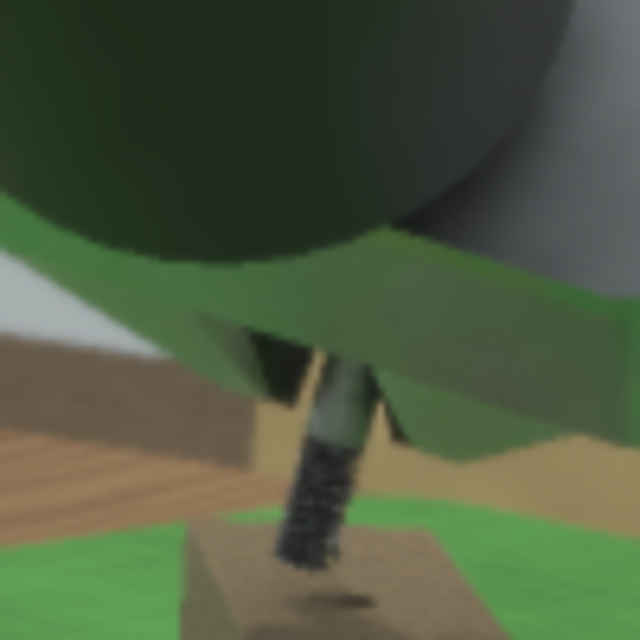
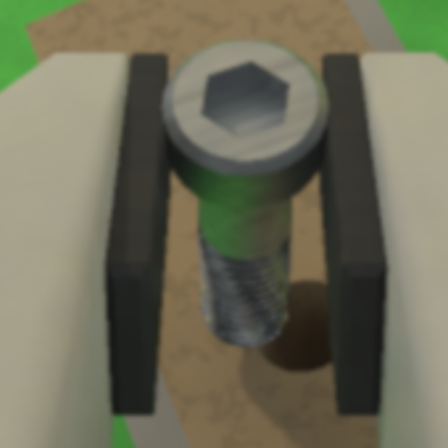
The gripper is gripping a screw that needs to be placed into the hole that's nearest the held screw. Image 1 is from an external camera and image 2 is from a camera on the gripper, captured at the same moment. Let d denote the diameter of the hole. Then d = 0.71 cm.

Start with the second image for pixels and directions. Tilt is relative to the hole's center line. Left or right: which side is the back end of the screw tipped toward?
Right
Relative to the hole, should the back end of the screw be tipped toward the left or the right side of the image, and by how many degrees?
Toward the left side, 11 degrees
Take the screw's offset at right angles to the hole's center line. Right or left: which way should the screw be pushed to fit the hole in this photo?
It should be pushed to the right.
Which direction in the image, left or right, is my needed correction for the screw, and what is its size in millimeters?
Right, 3 mm
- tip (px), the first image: (301, 562)
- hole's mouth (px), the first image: (337, 599)
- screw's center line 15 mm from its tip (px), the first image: (344, 404)
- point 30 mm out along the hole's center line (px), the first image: (356, 268)
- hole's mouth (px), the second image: (304, 325)
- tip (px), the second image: (244, 310)
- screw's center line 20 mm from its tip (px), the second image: (245, 145)
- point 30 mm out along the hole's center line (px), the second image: (205, 74)
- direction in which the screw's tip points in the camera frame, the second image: [0.00, 0.56, 0.83]
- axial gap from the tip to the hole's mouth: 3 mm
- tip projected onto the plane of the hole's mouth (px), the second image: (253, 330)
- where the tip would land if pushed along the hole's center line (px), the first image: (299, 595)
